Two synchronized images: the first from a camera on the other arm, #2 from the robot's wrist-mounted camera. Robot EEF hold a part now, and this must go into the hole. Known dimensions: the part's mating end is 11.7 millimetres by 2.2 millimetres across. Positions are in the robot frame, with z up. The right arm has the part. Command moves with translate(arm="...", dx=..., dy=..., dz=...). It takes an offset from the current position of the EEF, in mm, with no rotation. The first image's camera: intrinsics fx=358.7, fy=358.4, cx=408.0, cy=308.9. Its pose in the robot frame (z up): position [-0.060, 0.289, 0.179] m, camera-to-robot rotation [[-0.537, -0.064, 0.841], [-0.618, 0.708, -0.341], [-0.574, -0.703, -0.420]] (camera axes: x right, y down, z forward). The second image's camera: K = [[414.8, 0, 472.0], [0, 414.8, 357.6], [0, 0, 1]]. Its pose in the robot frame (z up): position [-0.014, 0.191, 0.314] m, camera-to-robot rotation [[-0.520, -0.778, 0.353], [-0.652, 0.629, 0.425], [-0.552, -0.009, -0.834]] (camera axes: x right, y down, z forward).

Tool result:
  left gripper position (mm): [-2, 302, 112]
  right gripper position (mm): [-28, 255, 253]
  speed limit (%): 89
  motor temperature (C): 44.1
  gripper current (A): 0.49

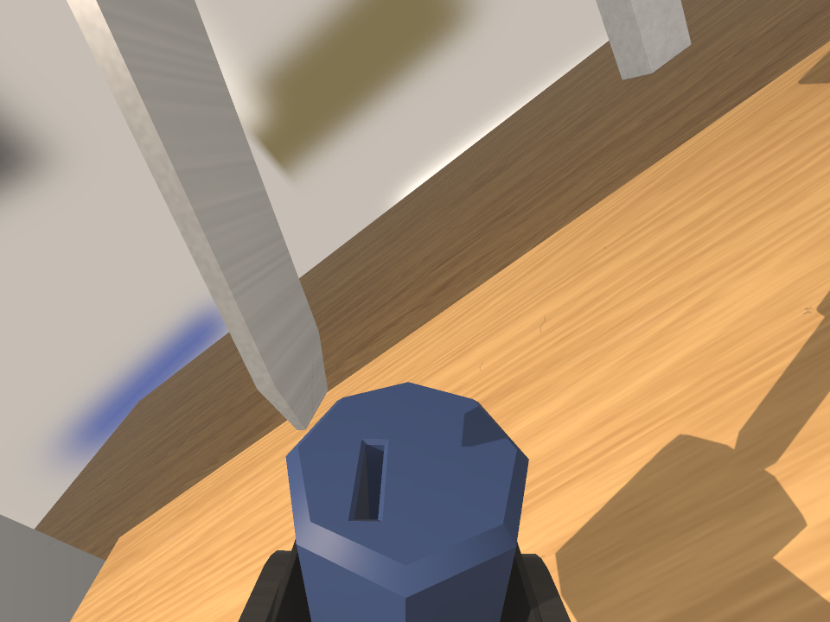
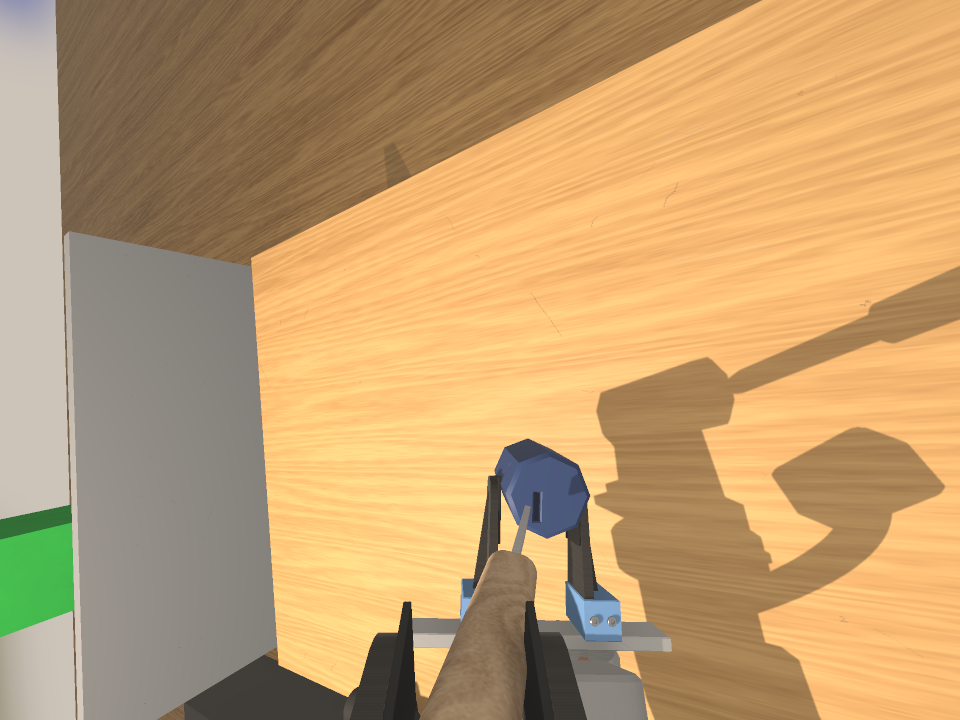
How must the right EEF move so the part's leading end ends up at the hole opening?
translate(arm="right", dx=0, dy=2, dz=-14)
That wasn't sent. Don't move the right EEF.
translate(arm="right", dx=0, dy=0, dz=0)
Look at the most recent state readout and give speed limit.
89%
